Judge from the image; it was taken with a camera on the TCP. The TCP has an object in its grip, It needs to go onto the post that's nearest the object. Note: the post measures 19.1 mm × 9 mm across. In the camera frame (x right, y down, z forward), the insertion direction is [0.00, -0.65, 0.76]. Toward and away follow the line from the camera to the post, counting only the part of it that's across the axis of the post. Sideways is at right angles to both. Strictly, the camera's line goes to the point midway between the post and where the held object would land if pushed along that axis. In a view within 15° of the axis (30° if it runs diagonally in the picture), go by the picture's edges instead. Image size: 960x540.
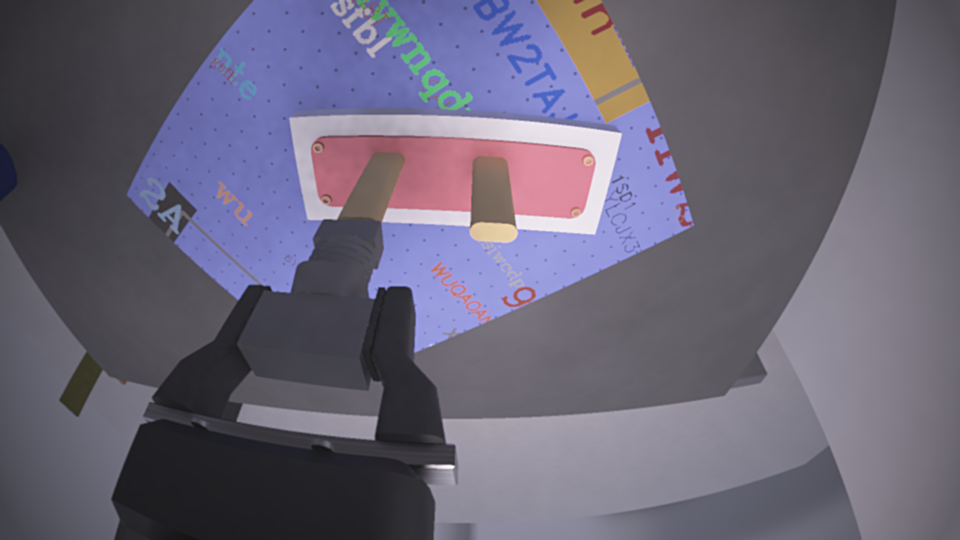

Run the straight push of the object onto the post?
Yes. It's lined up and straight, so push it straight on.

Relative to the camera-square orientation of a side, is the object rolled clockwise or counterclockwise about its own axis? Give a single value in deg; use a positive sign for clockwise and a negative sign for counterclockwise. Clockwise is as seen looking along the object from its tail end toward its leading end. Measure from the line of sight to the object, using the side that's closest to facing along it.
-26

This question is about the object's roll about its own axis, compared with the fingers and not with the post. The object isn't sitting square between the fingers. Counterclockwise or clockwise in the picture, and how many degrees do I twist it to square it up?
Counterclockwise, 4°

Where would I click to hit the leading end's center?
(353, 234)

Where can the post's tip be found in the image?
(357, 226)

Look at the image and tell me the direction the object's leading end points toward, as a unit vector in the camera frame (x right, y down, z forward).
[0.00, -0.65, 0.76]

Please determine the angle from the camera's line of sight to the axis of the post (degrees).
38°

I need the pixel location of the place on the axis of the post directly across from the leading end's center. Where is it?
(353, 234)
